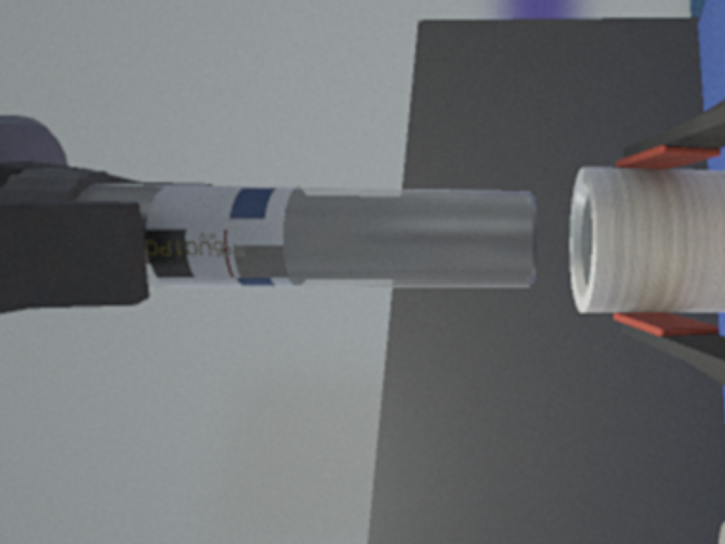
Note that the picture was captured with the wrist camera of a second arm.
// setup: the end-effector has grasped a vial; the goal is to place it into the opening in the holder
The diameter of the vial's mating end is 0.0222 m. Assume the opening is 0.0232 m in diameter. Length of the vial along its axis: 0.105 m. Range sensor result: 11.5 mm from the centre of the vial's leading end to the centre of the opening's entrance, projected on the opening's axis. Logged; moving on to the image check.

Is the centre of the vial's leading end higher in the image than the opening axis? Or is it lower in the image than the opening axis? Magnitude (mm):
0.0 mm
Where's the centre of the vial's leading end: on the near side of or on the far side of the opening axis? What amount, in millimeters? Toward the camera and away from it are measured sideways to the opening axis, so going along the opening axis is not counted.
Can't tell exactly from this view: probably between 4.0 mm to the near side and 7.0 mm to the far side. I'd look again from closer, or from another side.
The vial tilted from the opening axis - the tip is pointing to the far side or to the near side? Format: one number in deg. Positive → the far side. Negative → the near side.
0
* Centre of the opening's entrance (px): (581, 240)
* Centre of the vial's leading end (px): (532, 239)
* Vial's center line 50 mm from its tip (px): (309, 237)
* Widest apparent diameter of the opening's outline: 99 px
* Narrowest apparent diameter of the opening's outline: 17 px
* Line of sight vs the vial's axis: 85°
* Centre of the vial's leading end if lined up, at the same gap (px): (532, 239)
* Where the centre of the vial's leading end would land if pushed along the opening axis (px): (581, 240)
